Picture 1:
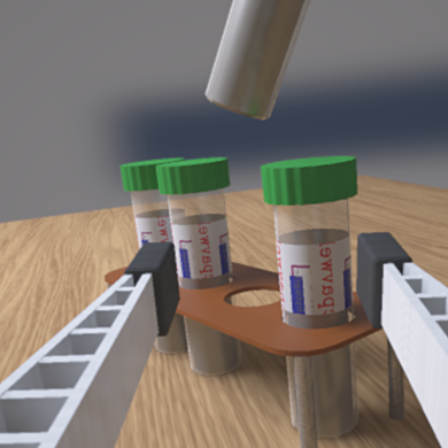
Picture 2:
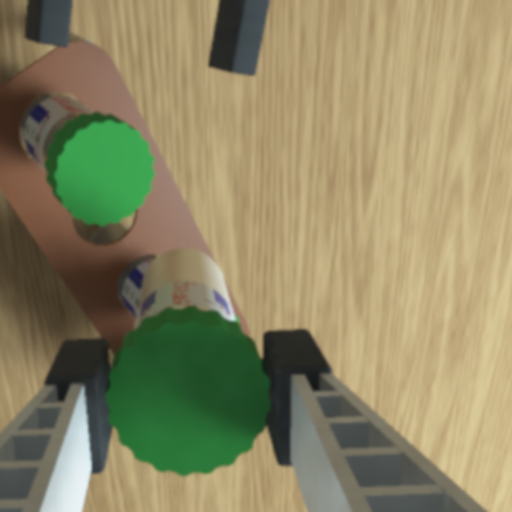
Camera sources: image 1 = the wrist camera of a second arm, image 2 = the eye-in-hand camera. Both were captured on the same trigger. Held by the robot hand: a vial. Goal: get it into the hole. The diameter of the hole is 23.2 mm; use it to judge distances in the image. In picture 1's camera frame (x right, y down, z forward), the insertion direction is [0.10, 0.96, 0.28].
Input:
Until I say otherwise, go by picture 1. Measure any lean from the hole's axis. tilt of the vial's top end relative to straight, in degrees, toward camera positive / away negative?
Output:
+10°
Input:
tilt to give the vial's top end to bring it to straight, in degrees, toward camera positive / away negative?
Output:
-10°
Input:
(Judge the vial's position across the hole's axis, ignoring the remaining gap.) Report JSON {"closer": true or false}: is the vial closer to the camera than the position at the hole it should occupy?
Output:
{"closer": true}
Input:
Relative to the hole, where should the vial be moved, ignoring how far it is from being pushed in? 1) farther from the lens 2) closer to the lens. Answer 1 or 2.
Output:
1
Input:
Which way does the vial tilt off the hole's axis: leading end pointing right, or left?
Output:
Left
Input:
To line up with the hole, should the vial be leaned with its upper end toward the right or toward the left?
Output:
Its upper end should be leaned toward the left.
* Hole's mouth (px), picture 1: (255, 295)
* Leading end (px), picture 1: (236, 108)
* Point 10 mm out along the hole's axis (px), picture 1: (252, 269)
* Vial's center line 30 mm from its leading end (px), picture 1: (268, 12)
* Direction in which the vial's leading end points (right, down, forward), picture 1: [-0.32, 0.85, 0.41]
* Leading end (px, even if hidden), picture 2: (183, 288)
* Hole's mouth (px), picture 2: (105, 213)
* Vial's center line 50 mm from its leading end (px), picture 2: (185, 340)
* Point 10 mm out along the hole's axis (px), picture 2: (115, 223)
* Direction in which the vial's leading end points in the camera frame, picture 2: [0.04, -0.34, 0.94]
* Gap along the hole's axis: 65.6 mm
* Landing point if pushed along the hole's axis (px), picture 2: (105, 210)
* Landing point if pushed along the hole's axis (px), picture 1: (255, 296)
